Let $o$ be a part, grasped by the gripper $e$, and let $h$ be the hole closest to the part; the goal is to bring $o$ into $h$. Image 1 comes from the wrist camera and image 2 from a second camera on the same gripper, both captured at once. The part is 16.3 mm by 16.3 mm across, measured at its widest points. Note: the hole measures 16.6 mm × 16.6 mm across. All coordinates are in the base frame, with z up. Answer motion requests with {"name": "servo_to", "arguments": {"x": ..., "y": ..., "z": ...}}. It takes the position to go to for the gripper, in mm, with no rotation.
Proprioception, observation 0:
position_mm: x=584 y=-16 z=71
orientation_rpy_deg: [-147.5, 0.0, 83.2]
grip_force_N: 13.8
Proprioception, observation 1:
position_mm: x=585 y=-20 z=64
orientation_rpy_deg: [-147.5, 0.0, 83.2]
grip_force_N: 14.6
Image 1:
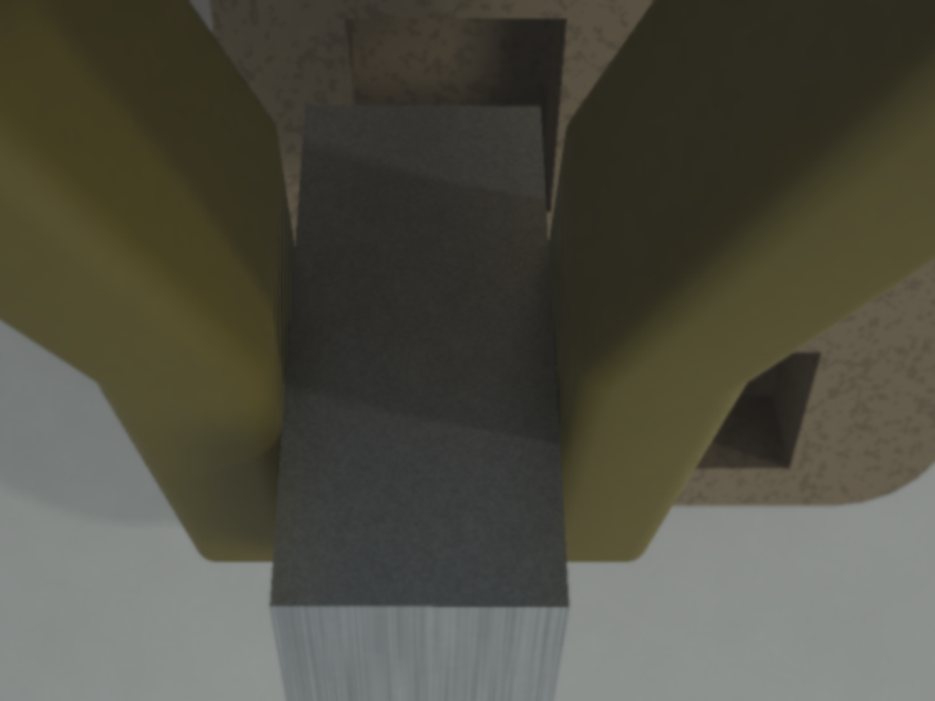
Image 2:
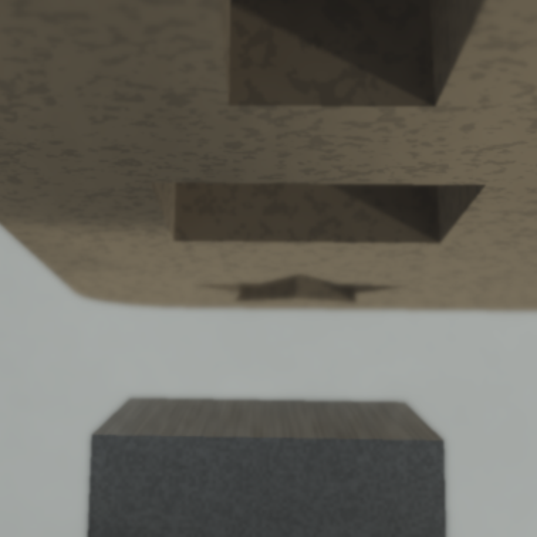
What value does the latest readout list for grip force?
14.6 N

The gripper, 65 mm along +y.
{"name": "servo_to", "arguments": {"x": 585, "y": 45, "z": 64}}

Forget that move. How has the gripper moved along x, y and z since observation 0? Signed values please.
x=1 y=-4 z=-7
